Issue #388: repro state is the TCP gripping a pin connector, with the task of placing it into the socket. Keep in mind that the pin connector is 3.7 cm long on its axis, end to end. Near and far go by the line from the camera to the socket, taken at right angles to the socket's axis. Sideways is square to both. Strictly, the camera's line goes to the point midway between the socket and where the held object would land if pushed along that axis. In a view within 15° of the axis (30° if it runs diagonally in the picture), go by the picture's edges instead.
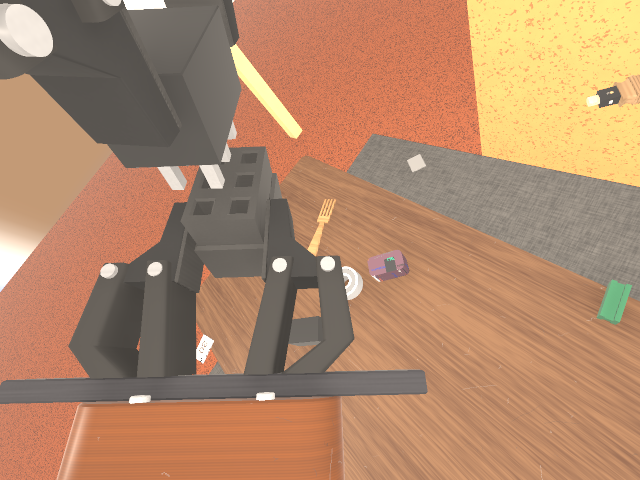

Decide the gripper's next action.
Move the pin connector 0.32 cm right and 0.38 cm toward the camera. Then guide it straight in.
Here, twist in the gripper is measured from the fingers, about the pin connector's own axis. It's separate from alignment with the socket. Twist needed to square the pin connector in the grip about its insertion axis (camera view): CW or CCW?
CW
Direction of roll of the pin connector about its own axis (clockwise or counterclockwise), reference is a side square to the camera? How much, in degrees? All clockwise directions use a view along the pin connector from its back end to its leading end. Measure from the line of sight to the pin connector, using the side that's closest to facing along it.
clockwise, 28°
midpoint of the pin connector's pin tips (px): (207, 159)
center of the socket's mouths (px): (227, 180)
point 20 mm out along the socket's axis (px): (206, 131)
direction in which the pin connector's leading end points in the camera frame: [0.04, 0.58, 0.81]
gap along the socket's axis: 0.81 cm
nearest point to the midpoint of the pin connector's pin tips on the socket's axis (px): (219, 162)
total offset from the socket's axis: 0.50 cm
